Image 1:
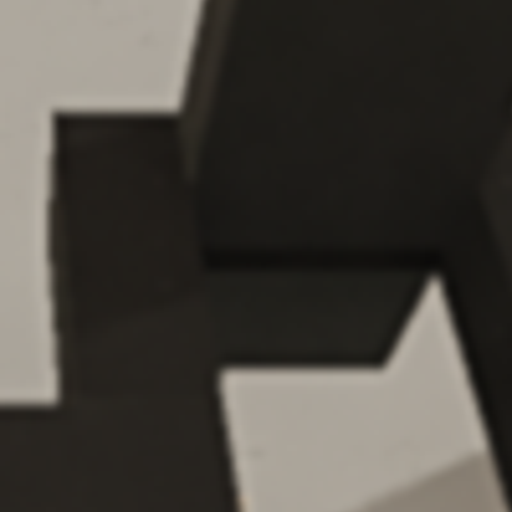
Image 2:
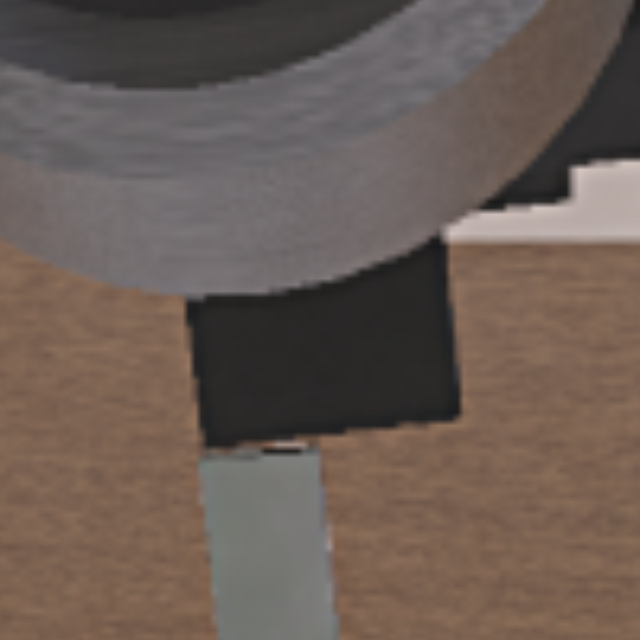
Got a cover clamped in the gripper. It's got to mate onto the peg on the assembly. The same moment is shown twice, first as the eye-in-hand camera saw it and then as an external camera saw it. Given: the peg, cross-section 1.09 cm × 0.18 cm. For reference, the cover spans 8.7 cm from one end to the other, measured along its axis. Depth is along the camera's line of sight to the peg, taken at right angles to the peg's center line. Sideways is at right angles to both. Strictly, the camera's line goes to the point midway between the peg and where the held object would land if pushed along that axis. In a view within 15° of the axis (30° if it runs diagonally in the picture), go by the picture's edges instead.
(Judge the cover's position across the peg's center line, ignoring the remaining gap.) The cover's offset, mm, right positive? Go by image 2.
6.7 mm
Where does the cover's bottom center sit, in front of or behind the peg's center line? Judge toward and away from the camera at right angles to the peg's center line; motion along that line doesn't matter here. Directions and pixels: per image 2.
In front
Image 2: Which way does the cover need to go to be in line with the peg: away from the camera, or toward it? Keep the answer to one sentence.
It needs to go away from the camera.
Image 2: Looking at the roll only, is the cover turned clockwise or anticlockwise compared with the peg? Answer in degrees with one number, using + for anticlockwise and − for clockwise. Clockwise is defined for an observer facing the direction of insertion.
8.4
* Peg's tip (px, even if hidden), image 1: (195, 302)
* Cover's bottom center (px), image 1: (267, 308)
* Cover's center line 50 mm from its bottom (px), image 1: (362, 42)
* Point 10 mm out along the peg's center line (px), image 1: (207, 260)
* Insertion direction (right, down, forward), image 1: [0.00, 0.50, 0.87]
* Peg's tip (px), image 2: (258, 448)
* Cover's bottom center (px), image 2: (332, 418)
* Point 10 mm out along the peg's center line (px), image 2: (247, 339)
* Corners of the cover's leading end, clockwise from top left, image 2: (207, 416), (461, 386), (462, 420), (201, 451)
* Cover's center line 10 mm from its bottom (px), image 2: (320, 308)
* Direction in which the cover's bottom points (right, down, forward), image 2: [0.16, 0.94, 0.30]
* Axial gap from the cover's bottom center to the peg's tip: 2.4 mm
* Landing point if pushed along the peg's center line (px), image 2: (335, 444)
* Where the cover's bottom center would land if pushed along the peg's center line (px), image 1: (263, 317)
